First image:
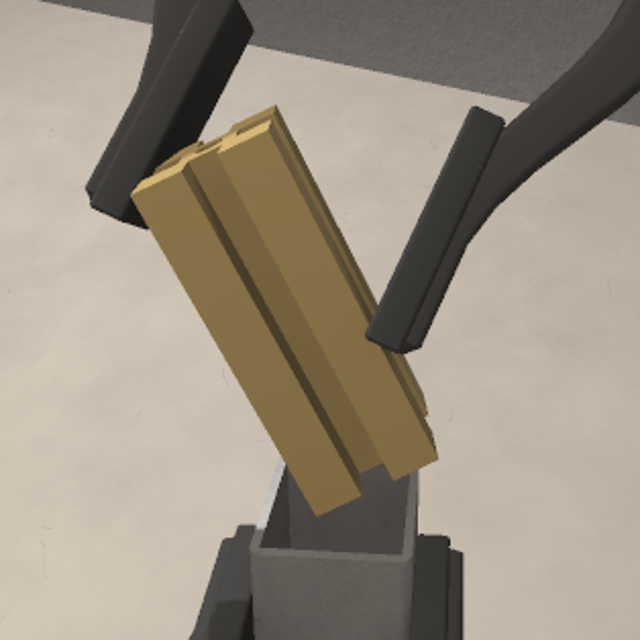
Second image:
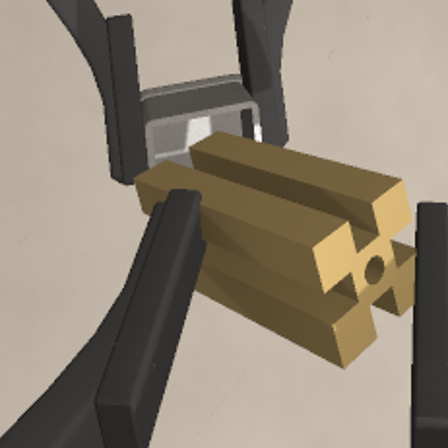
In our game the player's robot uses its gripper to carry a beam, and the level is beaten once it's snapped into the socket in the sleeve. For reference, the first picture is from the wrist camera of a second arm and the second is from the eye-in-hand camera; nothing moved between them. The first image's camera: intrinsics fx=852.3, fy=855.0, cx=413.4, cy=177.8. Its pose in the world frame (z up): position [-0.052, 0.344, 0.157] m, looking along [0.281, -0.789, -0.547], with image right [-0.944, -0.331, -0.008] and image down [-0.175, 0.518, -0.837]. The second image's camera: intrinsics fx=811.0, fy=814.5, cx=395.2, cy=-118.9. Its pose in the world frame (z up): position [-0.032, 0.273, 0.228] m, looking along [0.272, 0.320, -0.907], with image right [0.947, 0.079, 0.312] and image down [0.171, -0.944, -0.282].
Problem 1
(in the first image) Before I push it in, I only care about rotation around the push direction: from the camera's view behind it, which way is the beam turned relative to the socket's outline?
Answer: Counterclockwise

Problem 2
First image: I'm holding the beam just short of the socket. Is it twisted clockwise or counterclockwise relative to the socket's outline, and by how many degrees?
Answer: Counterclockwise, 9.9 degrees.

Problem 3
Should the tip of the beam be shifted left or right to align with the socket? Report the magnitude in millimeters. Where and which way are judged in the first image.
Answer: 5.3 mm left

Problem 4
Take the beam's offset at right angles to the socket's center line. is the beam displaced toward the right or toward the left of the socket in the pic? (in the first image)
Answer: toward the right

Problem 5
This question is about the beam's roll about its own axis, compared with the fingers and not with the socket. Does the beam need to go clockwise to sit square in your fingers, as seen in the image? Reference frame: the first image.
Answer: Yes

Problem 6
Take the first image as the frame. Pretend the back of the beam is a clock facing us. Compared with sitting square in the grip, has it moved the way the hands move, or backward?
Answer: It has moved backward, 22.0°.

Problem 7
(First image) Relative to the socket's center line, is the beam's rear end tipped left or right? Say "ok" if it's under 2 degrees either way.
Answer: Left

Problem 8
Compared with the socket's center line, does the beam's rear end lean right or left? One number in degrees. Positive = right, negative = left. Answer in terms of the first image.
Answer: -25.4

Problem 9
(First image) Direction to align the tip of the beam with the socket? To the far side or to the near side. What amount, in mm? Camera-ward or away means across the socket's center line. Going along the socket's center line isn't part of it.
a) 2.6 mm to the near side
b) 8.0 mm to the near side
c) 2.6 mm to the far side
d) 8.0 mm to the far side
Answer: a

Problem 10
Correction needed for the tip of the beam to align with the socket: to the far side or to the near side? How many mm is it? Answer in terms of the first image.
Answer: 2.6 mm to the near side

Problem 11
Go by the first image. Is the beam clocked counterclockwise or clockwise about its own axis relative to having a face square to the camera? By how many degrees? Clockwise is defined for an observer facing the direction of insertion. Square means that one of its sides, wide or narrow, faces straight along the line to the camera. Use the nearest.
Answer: 12.1 degrees clockwise

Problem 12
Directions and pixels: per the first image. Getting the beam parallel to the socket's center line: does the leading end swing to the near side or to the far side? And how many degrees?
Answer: 2.7 degrees to the far side

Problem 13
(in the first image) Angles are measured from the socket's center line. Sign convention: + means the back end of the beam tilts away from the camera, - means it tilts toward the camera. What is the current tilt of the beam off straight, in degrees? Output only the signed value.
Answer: +2.7
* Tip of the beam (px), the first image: (373, 450)
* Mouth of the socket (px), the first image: (340, 503)
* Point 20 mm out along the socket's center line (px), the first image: (339, 392)
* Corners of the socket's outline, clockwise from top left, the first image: (287, 458), (411, 464), (402, 555), (259, 547)
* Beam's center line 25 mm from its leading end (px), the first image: (303, 320)
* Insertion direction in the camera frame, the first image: [-0.02, 0.95, 0.31]
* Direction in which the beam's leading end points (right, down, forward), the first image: [0.41, 0.87, 0.27]
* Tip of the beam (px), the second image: (189, 198)
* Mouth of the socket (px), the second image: (207, 166)
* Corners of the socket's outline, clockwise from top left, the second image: (151, 127), (251, 107), (261, 203), (162, 226)
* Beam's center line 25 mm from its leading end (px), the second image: (262, 226)
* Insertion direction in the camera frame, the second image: [-0.34, 0.02, 0.94]
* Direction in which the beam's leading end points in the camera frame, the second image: [-0.71, 0.07, 0.70]
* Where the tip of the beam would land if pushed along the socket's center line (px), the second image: (186, 186)
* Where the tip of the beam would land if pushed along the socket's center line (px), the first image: (373, 491)

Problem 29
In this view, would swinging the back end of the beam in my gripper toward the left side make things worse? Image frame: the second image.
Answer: No

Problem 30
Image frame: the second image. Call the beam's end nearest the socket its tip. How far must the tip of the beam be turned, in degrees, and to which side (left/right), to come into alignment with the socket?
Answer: 25.0 degrees, right

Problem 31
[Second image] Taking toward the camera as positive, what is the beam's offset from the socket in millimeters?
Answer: -2.2 mm

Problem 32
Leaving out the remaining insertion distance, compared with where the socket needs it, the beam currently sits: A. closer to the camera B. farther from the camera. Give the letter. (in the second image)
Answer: B
